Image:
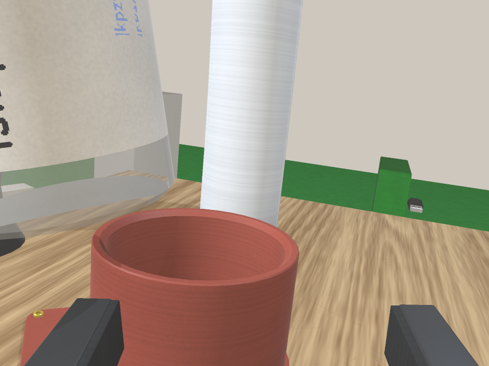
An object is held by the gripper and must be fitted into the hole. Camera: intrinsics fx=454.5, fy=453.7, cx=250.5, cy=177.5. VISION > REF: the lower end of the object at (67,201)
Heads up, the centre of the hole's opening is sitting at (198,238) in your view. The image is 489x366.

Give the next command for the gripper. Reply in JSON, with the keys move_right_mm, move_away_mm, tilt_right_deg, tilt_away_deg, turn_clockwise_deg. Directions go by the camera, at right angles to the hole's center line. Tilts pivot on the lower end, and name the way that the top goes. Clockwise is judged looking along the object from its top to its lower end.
{"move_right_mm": 37.6, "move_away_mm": 18.0, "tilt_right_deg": 12, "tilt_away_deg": -1, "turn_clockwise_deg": 0}

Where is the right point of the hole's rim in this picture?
(282,239)

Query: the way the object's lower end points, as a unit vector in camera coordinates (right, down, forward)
[0.10, 0.97, 0.24]

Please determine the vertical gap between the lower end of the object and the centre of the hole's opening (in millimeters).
16.6 mm

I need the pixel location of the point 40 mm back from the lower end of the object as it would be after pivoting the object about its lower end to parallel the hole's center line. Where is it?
(69,44)

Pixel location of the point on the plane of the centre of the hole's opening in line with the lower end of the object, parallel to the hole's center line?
(67,259)

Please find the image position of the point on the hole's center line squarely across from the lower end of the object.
(202,189)
